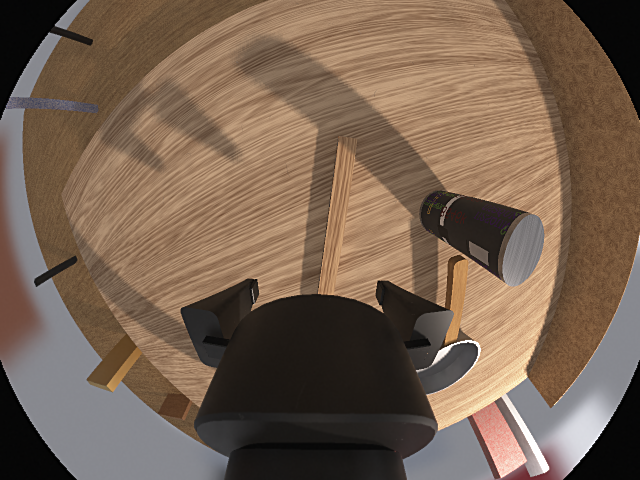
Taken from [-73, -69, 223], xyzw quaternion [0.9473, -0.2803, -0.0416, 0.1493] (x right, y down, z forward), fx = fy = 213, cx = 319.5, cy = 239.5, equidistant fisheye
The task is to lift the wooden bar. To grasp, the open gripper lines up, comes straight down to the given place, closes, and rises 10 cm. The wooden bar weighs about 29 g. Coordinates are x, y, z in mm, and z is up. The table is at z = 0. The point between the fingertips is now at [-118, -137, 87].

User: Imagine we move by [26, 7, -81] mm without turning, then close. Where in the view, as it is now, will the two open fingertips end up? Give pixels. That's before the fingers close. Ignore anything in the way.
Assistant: [292, 231] and [375, 233]

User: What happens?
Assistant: It's held firmly, and lifts cleanly.
